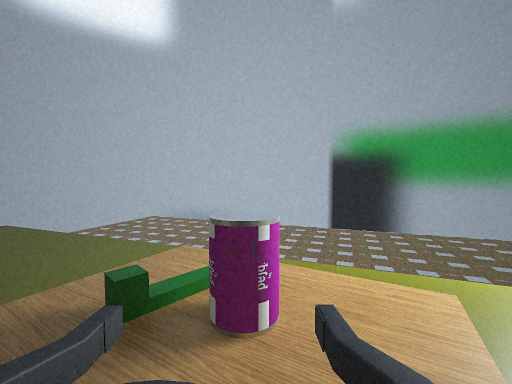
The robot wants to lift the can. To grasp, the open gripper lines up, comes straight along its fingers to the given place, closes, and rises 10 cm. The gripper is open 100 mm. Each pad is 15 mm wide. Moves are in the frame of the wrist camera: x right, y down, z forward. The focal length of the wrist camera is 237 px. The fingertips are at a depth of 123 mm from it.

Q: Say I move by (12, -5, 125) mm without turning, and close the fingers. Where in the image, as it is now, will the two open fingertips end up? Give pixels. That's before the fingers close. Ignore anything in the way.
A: (201, 250) and (296, 250)

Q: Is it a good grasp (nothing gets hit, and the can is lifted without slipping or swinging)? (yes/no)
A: yes

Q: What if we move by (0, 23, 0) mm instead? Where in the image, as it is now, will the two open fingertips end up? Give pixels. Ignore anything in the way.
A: (122, 363) and (315, 361)

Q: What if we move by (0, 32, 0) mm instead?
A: (122, 380) and (315, 378)

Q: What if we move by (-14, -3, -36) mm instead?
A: (28, 363) and (300, 361)

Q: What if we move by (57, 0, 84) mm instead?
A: (241, 267) and (355, 267)

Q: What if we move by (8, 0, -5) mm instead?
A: (132, 325) and (333, 323)

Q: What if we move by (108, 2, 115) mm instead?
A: (294, 259) and (393, 259)

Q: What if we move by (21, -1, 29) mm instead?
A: (180, 294) and (335, 293)

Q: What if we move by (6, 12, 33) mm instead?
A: (159, 310) and (311, 309)
